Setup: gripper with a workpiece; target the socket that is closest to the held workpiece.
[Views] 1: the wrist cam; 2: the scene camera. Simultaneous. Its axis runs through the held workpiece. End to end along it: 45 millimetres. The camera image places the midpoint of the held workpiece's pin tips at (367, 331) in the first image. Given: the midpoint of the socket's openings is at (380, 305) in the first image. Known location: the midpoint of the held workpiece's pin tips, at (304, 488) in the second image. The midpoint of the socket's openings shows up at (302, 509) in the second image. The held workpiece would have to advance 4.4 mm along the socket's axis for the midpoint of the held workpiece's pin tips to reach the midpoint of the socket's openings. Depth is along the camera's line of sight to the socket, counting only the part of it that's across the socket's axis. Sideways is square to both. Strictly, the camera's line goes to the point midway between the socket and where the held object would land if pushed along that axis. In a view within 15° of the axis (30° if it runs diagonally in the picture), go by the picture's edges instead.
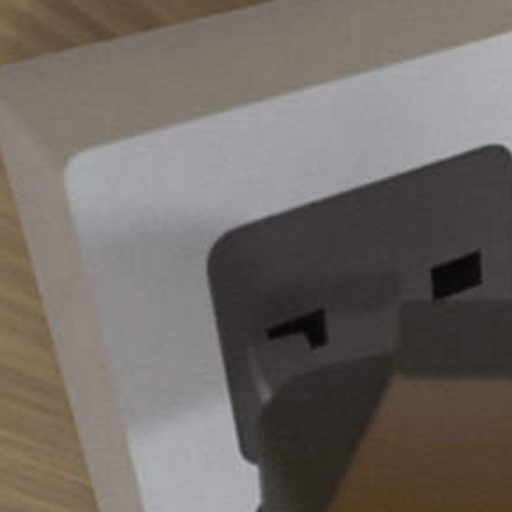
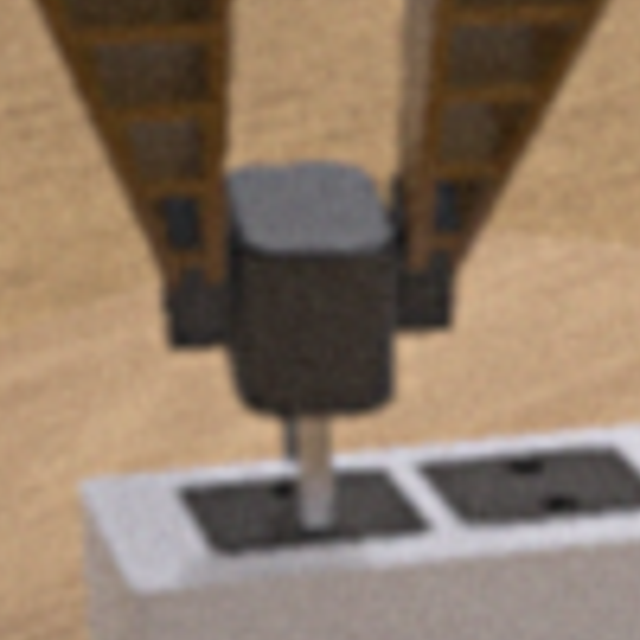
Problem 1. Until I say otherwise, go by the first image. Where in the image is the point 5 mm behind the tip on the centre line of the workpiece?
(382, 354)
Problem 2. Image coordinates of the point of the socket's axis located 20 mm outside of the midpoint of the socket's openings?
(472, 384)
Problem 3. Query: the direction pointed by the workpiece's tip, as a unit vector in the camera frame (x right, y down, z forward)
[-0.39, -0.49, 0.78]
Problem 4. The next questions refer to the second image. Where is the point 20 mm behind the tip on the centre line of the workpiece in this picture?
(305, 364)
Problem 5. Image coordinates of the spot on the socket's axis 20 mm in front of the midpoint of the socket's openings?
(295, 379)
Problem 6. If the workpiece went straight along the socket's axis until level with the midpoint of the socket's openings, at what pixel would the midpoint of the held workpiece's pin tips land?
(305, 516)
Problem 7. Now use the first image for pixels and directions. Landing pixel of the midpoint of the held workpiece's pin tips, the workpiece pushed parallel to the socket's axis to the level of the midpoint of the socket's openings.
(349, 315)
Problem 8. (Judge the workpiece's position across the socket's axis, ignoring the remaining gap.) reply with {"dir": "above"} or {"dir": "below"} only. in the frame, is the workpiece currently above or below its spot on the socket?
{"dir": "below"}
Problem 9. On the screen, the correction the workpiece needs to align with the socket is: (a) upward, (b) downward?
(a) upward
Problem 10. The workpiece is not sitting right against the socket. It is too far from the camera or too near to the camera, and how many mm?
Too near to the camera, by 2.6 mm.
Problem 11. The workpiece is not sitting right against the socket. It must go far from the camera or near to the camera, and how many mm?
Far from the camera, by 2.6 mm.
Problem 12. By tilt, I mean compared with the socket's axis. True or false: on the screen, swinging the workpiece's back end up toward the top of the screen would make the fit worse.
False
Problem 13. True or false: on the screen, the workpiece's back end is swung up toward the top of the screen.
False
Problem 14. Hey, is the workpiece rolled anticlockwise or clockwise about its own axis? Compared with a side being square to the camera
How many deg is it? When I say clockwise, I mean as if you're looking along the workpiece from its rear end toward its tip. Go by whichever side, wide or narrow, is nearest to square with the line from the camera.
25° clockwise
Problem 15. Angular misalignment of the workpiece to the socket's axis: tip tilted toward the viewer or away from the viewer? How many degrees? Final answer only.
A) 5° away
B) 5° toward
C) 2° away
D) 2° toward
A
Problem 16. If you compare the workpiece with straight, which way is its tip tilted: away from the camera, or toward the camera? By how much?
Away from the camera, 5 degrees
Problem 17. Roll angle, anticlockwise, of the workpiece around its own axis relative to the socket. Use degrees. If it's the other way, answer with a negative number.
-3
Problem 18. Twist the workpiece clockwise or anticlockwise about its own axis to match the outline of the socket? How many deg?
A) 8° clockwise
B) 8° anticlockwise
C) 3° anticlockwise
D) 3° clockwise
C
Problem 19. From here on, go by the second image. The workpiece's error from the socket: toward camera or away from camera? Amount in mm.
Toward camera, 4.2 mm.
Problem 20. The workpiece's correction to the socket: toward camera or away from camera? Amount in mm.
Away from camera, 4.2 mm.
